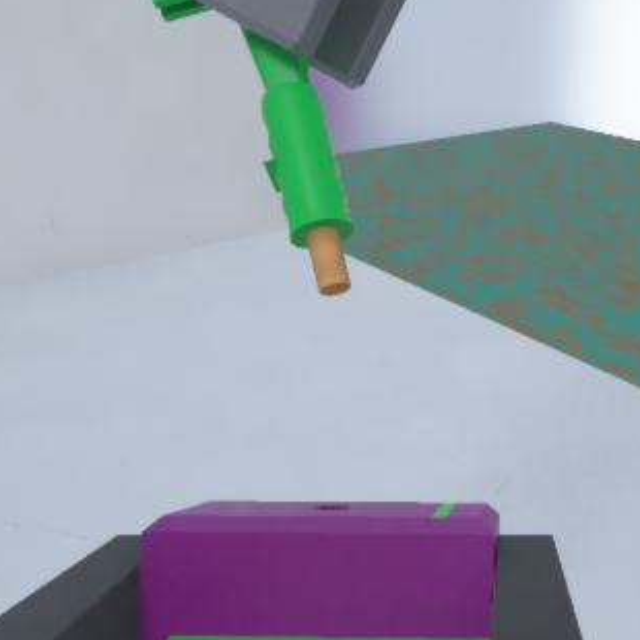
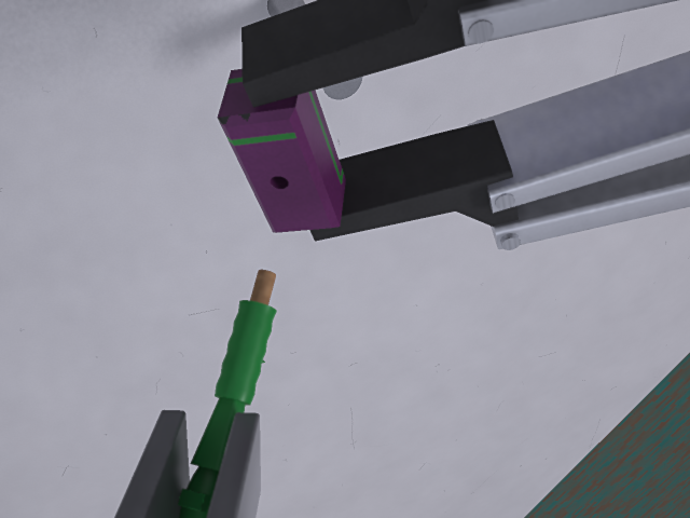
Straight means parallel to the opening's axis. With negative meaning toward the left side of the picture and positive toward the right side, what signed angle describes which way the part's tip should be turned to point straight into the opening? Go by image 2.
-4°

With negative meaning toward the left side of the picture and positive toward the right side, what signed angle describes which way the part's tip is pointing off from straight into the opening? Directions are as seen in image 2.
+4°

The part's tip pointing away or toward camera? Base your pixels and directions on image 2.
toward

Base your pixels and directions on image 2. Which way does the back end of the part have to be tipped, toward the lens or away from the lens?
Toward the lens

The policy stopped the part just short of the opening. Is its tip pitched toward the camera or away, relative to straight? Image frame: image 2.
Its tip is pitched toward the camera.

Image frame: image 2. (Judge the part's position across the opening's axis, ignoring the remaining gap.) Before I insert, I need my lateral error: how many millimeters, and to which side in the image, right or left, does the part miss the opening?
1.1 mm, right

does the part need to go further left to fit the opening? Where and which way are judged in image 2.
yes

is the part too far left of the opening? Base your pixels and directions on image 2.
no

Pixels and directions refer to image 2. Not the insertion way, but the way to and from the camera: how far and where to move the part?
0.7 mm farther from the camera

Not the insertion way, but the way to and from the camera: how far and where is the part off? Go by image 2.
0.7 mm too close to the camera
